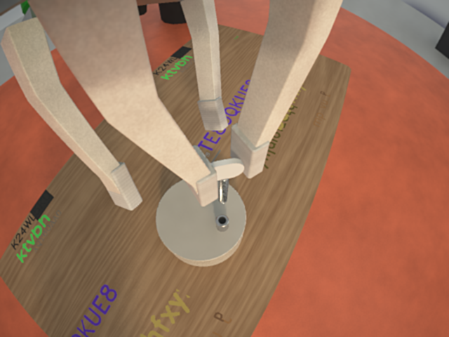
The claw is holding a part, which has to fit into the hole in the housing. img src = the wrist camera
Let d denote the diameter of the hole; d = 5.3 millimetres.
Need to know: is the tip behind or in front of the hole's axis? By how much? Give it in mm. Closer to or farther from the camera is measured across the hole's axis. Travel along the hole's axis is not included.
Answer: behind, 3.0 mm
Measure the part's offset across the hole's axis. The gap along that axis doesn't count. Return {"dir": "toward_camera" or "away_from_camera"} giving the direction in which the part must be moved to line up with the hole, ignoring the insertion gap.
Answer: {"dir": "toward_camera"}
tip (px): [222, 199]
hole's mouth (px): [222, 220]
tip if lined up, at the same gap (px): [221, 204]
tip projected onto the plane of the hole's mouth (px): [223, 216]
